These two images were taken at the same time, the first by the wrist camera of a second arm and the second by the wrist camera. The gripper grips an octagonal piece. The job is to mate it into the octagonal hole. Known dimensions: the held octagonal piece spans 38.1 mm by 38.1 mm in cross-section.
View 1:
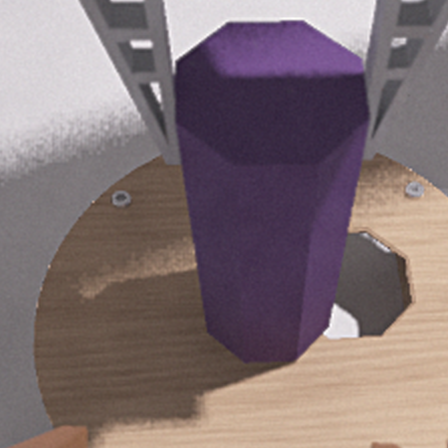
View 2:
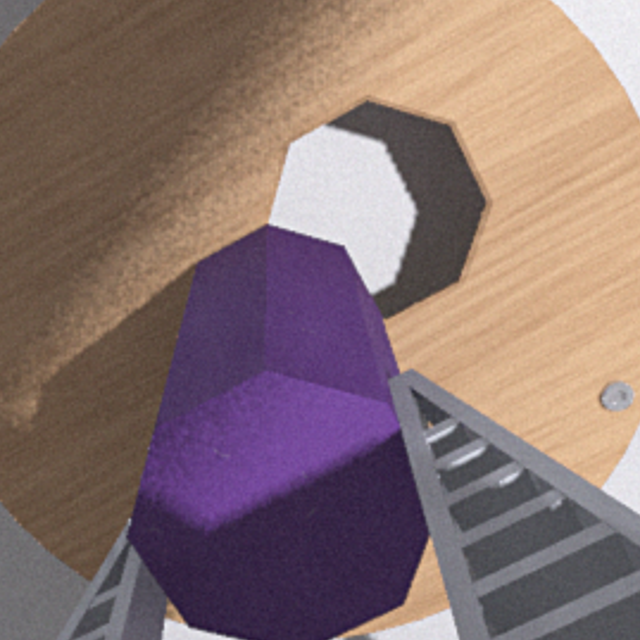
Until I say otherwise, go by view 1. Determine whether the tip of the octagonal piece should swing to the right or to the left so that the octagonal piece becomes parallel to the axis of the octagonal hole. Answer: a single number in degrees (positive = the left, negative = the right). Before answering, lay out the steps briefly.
Tip at (267, 307)
50 mm back along its center line: (269, 208)
If it were straight, that would be at (268, 207)
The difference has a component of 0.3 px to the right
At about 4.01 px/mm, that's 0.3 / 4.01 = 0.1 mm
Its rear end leans asin(0.1 / 50) = 0° that way
Answer: 0

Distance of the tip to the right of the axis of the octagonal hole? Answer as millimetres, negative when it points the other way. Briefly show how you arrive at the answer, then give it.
Tip at (267, 307), octagonal hole at (348, 281)
Gap along the axis ≈ 1.7 mm
Pushed straight in, it lands at (267, 310)
Its miss has a component of 77.7 px to the left
Scale that way ≈ 3.1 px/mm
Offset = 77.7 / 3.1 = 25.1 mm
Answer: -25.1

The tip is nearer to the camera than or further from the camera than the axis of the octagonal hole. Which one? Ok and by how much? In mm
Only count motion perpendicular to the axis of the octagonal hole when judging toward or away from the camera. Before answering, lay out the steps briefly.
View 1: tip at (267, 307), octagonal hole at (348, 281)
View 2: tip at (279, 324), octagonal hole at (377, 215)
Let g be the gap along the axis, d the offset away from view 1's camera, and s the offset to the right in view 1
s ≈ -25.1 mm
In view 1 it looks -13.4 mm out along the axis: 0.54 g + 0.84 d + 0.09 s = -13.4
In view 2 it looks 11.5 mm out along the axis: 0.21 g - 0.97 d + 0.12 s = 11.5
Solving: g = 2.0 mm, d = -14.5 mm
Answer: 14.5 mm nearer

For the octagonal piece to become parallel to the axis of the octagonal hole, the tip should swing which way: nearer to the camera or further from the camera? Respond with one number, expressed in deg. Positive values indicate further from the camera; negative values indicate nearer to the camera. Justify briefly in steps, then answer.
If it were straight, the octagonal piece would be seen about 30° from end-on
It's seen about 30° from end-on
Its rear end leans 30 - 30 = 0°
Answer: 0
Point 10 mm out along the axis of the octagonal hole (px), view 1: (352, 264)
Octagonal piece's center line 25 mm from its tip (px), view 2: (280, 364)
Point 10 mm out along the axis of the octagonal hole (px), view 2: (381, 225)
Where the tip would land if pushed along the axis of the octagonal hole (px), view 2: (279, 322)

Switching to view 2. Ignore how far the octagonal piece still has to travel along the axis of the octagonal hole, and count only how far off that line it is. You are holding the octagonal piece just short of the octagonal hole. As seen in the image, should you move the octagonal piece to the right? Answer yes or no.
Yes
